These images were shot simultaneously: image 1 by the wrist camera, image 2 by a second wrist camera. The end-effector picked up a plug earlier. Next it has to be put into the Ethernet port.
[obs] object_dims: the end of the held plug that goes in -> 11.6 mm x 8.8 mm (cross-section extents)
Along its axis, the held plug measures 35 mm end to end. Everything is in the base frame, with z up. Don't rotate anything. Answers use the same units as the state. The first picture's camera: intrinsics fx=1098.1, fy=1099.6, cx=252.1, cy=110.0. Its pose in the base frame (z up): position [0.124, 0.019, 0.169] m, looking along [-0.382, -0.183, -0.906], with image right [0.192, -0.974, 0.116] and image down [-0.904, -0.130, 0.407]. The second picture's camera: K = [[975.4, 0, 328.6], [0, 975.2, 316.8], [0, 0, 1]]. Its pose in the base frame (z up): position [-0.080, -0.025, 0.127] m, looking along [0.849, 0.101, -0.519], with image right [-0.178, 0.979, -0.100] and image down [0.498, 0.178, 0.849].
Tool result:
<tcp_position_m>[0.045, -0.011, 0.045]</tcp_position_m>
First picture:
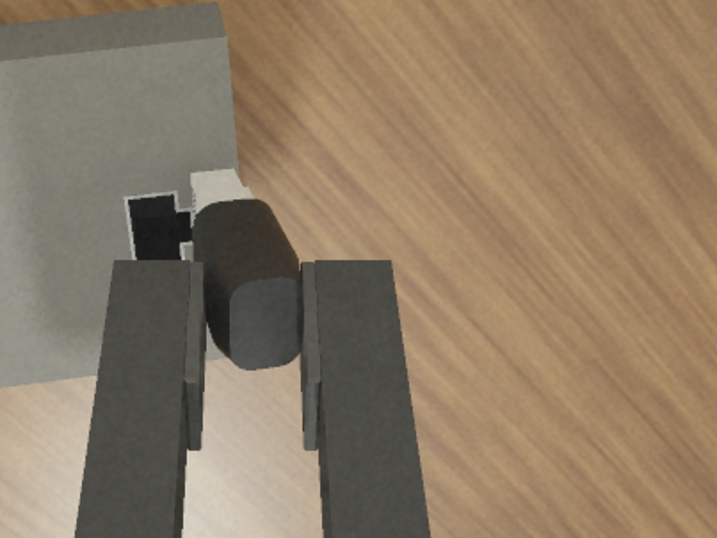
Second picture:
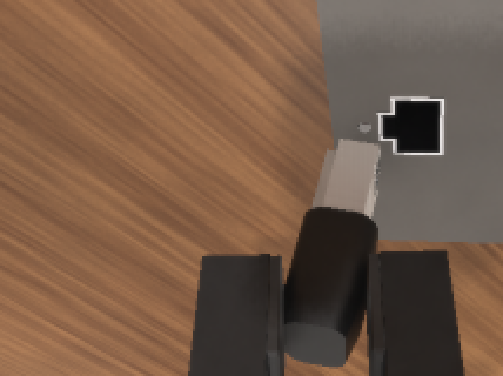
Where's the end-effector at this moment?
[0.045, -0.011, 0.045]

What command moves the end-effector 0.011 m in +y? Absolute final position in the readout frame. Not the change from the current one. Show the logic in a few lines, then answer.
Now at [0.045, -0.011, 0.045]
Move by [0.000, 0.011, 0.000]
x: 0.045 + 0.000 = 0.045
y: -0.011 + 0.011 = 0.000
z: 0.045 + 0.000 = 0.045
Answer: [0.045, 0.000, 0.045]
